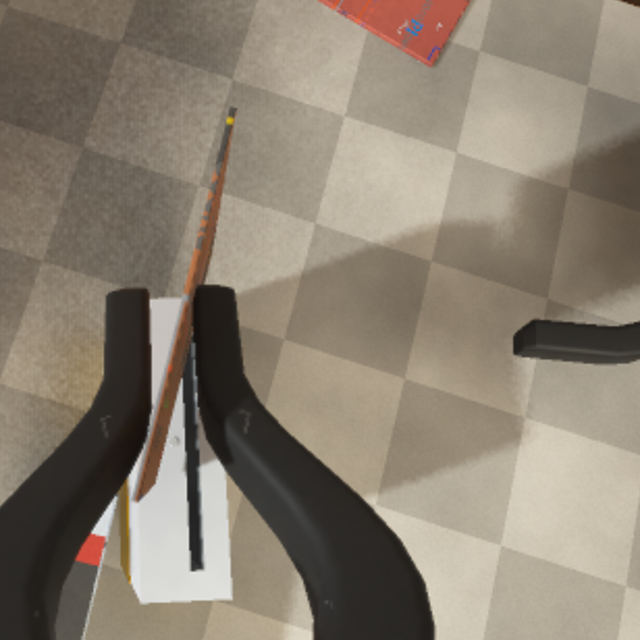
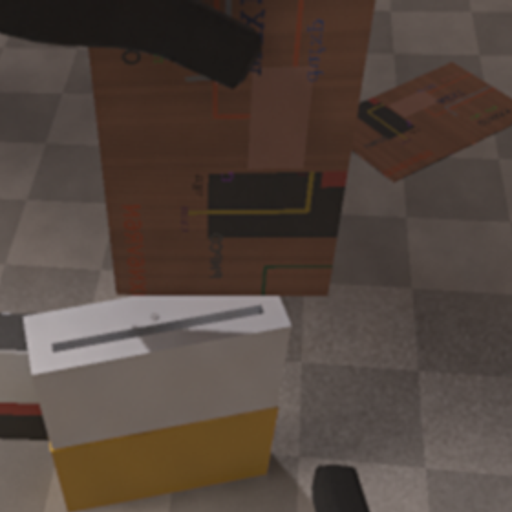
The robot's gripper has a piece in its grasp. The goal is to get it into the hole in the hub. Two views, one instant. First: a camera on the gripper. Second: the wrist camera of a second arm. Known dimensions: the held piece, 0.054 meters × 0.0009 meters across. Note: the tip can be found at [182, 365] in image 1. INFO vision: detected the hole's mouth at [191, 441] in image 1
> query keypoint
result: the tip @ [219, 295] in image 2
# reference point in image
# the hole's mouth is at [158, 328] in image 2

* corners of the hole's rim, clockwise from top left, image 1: [179, 320], [193, 320], [204, 570], [190, 571]
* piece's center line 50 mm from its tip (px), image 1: [184, 333]
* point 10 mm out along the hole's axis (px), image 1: [198, 440]
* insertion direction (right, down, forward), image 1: [-0.08, 0.24, 0.97]
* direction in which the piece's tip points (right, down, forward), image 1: [0.04, 0.24, 0.97]
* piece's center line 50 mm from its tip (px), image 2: [223, 105]
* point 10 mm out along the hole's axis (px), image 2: [157, 301]
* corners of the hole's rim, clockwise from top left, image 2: [51, 343], [261, 304], [264, 313], [52, 352]
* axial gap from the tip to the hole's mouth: 5.7 mm
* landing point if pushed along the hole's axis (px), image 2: [219, 310]
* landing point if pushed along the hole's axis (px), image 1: [179, 368]
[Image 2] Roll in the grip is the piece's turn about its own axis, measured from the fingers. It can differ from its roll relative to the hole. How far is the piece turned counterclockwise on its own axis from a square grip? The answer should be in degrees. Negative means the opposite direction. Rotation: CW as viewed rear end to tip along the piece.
-16
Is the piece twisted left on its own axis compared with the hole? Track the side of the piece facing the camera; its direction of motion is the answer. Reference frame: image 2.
yes
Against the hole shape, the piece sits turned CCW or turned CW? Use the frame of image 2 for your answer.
CW
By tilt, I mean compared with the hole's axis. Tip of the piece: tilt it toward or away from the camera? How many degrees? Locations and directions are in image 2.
Away, 7°
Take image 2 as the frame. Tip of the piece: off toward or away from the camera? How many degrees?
Toward, 7°
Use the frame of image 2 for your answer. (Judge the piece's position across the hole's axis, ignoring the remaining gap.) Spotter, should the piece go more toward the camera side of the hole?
Yes
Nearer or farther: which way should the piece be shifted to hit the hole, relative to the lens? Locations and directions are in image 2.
Nearer
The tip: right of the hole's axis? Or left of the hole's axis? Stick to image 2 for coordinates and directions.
right
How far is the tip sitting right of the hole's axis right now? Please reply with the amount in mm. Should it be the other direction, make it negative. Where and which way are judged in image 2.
+15.9
